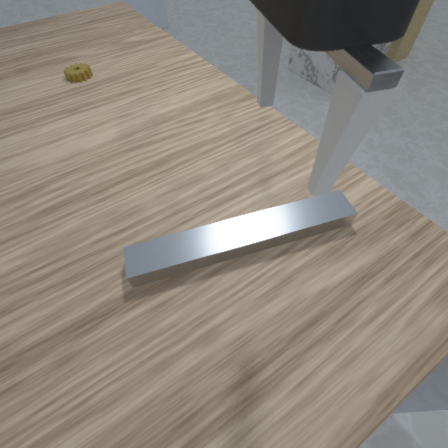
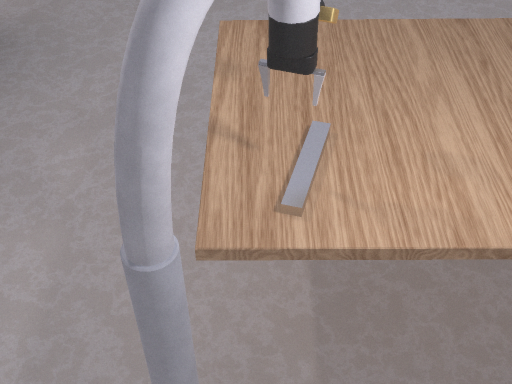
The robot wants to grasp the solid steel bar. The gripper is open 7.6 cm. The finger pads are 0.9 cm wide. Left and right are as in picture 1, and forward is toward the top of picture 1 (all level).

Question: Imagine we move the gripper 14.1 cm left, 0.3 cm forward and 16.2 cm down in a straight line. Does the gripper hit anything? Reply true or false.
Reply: true
